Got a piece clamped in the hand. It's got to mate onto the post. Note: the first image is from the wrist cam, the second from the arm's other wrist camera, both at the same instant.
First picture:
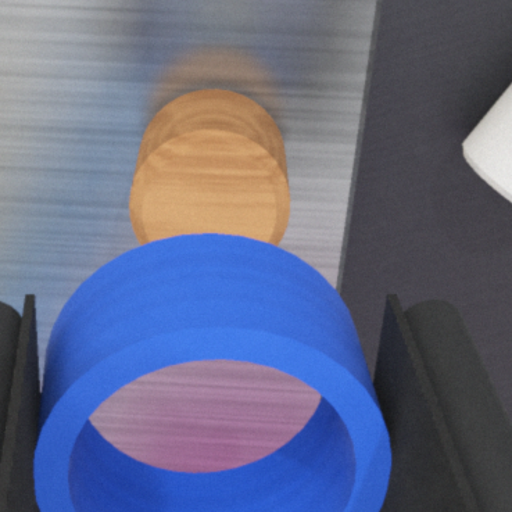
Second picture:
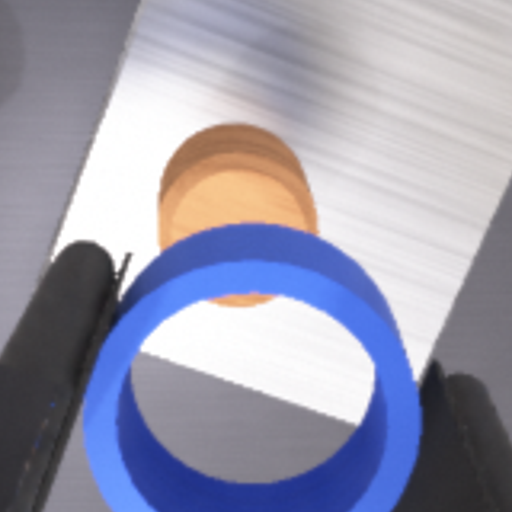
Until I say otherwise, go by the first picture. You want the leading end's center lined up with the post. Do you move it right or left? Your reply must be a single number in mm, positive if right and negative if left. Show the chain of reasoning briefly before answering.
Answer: Leading end at (201, 374), post at (209, 214)
Gap along the axis ≈ 45.8 mm
Pushed straight on, it lands at (209, 206)
Its miss has a component of 0.3 px right
Scale that way ≈ 7.19 px/mm
Offset = 0.3 / 7.19 = 0.0 mm
=> 0.0
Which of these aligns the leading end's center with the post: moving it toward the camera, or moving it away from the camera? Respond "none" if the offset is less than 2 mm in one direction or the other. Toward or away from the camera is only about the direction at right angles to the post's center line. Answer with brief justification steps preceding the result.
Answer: The first picture: leading end at (201, 374), post at (209, 214)
The second picture: leading end at (252, 369), post at (238, 236)
Let g be the gap along the axis, d the offset away from the first picture's camera, and s the offset to the right in the first picture
s ≈ 0.0 mm
In the first picture it looks 16.5 mm out along the axis: 0.38 g + 0.92 d = 16.5
In the second picture it looks 14.6 mm out along the axis: 0.3 g - 0.84 d - 0.45 s = 14.6
Solving: g = 45.9 mm, d = -1.0 mm
=> none
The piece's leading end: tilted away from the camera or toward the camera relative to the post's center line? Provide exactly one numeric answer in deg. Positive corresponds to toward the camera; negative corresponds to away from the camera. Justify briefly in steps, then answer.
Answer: If it were straight, the piece would be seen about 31° from end-on
It's seen about 34° from end-on
Its tail end leans 34 - 31 = 3° away from the camera, so its leading end points toward the camera
=> 3
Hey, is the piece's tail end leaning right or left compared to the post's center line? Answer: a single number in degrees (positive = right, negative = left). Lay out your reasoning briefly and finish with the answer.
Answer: Leading end at (201, 374)
10 mm back along its center line: (206, 431)
If it were straight, that would be at (198, 426)
The difference has a component of 8.1 px right
At about 10.22 px/mm, that's 8.1 / 10.22 = 0.8 mm
Its tail end leans asin(0.8 / 10) = 5° that way, so its leading end points left
=> 5
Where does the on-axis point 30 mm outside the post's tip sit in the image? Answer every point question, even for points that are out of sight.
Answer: (204, 314)
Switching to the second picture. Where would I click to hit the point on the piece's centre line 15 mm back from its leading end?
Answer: (252, 415)
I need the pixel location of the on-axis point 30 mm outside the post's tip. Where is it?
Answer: (249, 310)
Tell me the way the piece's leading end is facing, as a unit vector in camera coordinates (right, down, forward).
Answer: [0.00, -0.25, 0.97]
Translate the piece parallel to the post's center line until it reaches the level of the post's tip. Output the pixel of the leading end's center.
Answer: (235, 243)
